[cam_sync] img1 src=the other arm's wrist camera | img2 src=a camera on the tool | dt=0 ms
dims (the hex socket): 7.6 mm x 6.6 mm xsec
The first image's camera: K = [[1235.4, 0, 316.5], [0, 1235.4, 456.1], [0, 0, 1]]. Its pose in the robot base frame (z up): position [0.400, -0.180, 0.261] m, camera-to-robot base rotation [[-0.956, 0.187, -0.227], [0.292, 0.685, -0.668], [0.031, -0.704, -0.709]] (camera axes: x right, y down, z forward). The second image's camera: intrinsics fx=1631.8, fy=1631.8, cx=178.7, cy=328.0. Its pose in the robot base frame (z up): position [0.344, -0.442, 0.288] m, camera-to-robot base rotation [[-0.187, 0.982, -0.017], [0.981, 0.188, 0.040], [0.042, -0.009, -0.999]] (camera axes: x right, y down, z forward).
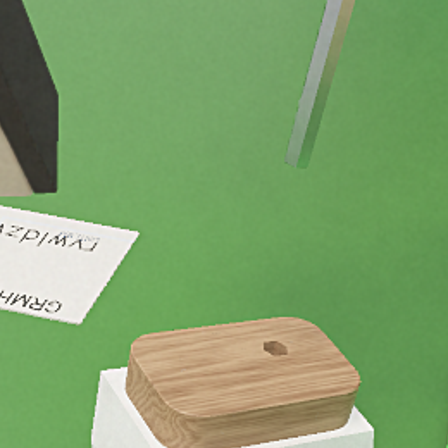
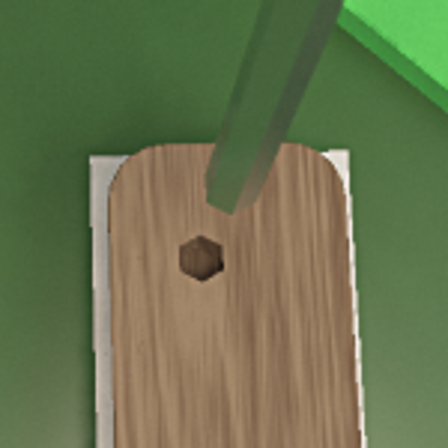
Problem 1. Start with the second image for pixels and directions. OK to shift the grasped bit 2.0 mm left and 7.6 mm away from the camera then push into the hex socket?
Not yet. Tilt the grasped bit's rear end 3 degrees left, pivoting on its tip. Then make that move, and guide it straight in.
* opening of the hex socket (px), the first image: (275, 348)
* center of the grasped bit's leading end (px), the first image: (295, 162)
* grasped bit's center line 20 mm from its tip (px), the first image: (316, 87)
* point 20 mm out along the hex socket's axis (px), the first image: (290, 287)
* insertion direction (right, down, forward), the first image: [-0.22, 0.76, 0.61]
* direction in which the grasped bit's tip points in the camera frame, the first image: [-0.25, 0.72, 0.64]
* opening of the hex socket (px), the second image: (201, 258)
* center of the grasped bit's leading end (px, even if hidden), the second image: (229, 189)
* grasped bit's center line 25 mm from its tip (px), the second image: (259, 112)
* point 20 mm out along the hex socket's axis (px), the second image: (208, 219)
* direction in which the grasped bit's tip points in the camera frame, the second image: [-0.09, 0.23, 0.97]
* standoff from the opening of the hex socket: 57.2 mm
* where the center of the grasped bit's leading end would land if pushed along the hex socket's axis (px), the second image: (205, 308)
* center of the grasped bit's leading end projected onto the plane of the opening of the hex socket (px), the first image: (251, 352)
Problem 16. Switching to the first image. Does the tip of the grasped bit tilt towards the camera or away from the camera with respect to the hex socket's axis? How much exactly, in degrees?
3 degrees away
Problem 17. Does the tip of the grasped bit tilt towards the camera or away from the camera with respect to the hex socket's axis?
away
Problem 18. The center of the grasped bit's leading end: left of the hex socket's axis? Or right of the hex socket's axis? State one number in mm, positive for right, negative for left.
-6.2
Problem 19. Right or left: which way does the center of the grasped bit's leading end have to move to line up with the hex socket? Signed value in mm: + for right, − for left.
6.2
